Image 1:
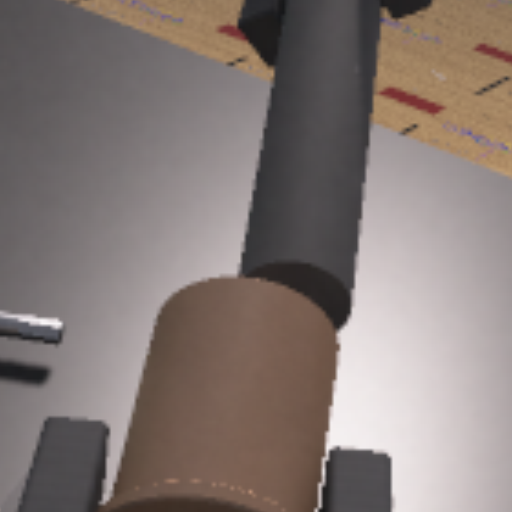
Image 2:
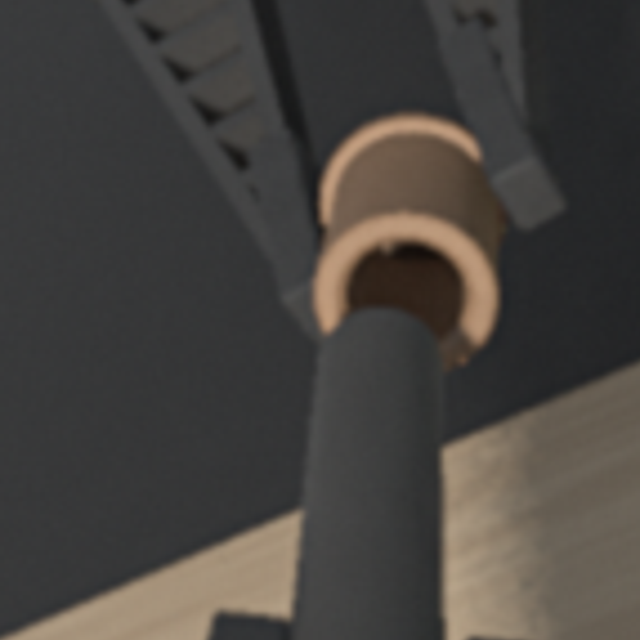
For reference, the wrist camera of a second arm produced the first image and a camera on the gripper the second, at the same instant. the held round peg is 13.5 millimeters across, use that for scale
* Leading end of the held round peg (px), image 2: [380, 364]
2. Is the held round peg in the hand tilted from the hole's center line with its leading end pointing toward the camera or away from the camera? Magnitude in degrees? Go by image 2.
0.1 degrees toward
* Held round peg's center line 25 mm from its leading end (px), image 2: [375, 474]
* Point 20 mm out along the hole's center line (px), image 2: [398, 376]
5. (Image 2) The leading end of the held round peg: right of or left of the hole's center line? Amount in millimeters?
2.0 mm left
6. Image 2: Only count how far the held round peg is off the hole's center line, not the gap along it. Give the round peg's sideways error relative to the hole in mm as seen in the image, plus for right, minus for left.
-2.0 mm
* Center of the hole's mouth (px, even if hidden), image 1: [247, 338]
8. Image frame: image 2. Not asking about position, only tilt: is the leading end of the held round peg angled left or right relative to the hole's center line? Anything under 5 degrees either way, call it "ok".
ok
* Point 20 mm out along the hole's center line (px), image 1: [272, 214]
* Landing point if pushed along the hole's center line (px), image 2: [384, 332]
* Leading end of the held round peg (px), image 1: [293, 303]
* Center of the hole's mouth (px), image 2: [405, 299]
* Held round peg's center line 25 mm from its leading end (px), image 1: [313, 162]
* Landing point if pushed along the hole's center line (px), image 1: [283, 358]
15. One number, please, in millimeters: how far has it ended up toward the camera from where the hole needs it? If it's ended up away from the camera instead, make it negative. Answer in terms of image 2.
-4.4 mm
